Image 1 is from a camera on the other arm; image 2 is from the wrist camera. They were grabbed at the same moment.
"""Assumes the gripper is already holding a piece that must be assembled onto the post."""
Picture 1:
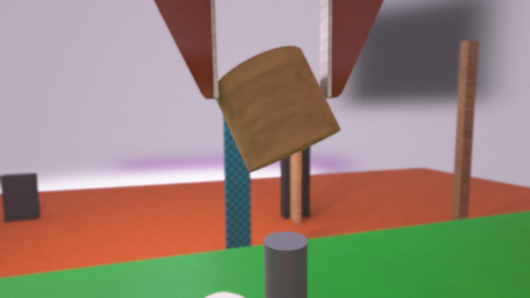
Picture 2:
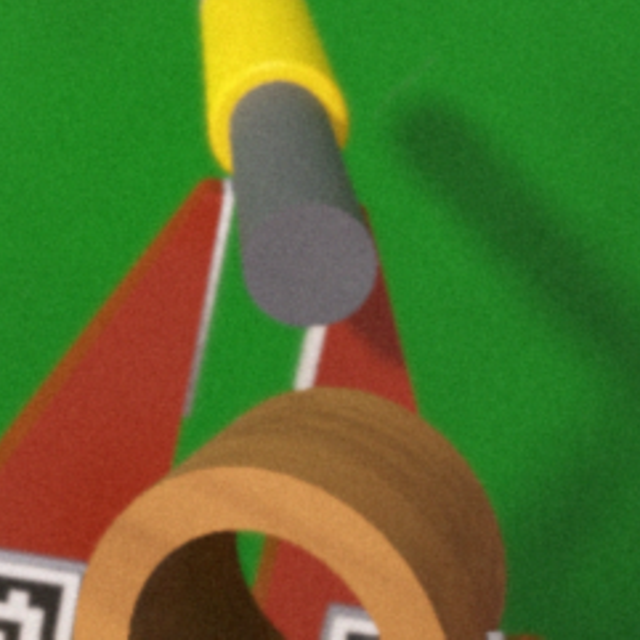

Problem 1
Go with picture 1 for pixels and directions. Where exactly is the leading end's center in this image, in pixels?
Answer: (294, 152)
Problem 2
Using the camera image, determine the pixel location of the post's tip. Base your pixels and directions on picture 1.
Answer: (285, 240)
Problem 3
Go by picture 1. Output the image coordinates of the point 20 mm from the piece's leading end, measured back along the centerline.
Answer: (259, 77)
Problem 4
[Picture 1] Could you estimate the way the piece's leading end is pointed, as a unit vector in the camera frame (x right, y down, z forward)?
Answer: [0.42, 0.90, -0.09]
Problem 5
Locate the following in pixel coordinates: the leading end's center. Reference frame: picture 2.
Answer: (342, 549)
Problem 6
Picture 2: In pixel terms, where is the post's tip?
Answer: (309, 266)
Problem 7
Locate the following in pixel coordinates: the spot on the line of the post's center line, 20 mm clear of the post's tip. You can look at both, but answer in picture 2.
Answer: (335, 380)
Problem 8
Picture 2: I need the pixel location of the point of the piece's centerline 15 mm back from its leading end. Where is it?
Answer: (282, 633)
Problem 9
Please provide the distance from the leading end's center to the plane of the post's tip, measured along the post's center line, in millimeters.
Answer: 26 mm
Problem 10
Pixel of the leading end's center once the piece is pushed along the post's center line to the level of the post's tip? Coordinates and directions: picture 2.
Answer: (308, 366)
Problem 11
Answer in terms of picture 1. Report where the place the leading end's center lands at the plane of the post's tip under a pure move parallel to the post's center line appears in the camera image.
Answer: (295, 257)
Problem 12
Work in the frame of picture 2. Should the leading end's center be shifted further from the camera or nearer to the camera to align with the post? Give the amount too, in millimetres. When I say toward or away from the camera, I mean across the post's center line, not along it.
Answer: nearer, 10 mm
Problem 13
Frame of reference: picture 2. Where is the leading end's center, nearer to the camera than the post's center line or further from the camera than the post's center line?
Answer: further
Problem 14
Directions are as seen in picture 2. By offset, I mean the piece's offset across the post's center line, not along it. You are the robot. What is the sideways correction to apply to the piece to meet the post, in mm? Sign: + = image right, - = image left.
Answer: +2 mm
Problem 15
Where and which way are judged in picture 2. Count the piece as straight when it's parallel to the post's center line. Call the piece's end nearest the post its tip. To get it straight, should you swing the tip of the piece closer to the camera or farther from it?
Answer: closer
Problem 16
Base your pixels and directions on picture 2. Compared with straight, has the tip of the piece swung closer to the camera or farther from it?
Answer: farther
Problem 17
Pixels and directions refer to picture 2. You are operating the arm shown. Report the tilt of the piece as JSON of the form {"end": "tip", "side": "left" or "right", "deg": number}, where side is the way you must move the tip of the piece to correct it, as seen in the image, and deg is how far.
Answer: {"end": "tip", "side": "left", "deg": 18}
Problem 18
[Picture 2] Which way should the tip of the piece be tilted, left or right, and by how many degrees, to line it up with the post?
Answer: Left, 18 degrees
